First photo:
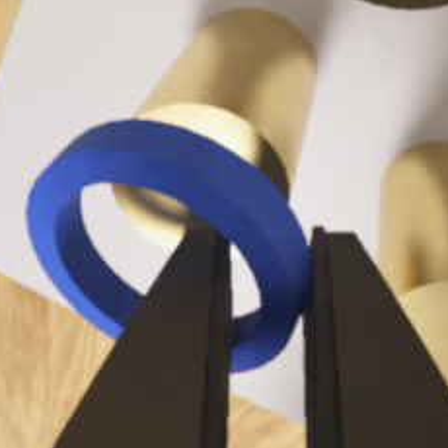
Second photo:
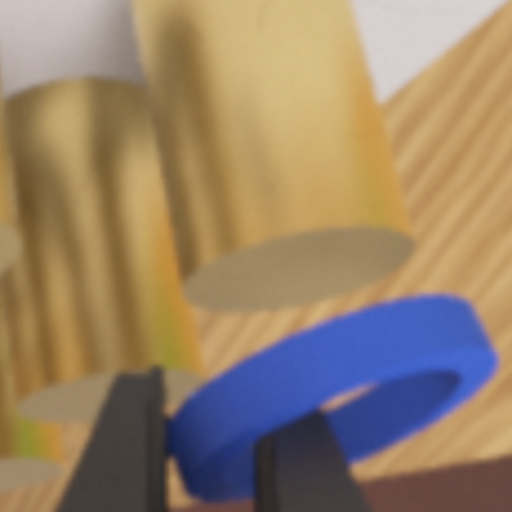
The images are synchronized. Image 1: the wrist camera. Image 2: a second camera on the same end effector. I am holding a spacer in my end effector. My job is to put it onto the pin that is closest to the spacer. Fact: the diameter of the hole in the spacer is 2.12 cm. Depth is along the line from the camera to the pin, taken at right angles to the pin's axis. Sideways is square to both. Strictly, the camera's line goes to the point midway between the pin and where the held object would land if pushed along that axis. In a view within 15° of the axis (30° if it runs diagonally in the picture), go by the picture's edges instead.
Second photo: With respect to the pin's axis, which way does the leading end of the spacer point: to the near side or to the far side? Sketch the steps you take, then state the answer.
If it were straight, the spacer would be seen about 76° from end-on
It's seen about 74° from end-on
Its back end leans 76 - 74 = 2° to the near side, so its leading end points to the far side
Answer: far side
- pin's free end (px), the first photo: (196, 188)
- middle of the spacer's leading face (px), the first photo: (175, 241)
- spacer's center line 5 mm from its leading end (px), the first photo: (152, 276)
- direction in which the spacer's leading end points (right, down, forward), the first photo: [0.37, -0.74, 0.57]
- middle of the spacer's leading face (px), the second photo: (320, 376)
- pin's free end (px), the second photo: (299, 272)
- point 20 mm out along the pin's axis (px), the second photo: (348, 498)
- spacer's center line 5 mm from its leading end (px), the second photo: (343, 429)
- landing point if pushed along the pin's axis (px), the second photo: (297, 273)
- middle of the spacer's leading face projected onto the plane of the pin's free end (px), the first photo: (198, 188)
